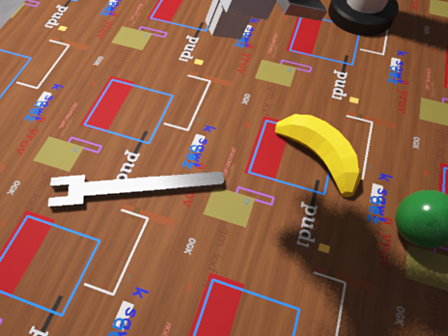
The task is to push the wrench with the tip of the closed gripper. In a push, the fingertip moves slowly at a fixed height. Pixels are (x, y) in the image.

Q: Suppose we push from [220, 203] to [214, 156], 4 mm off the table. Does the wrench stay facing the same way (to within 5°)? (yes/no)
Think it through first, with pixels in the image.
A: In the image, it goes mostly up.
The center of mass is at [130, 187].
The push's line passes right of the center of mass.
Pushing up, right of the center of mass, turns it counterclockwise.
Answer: no
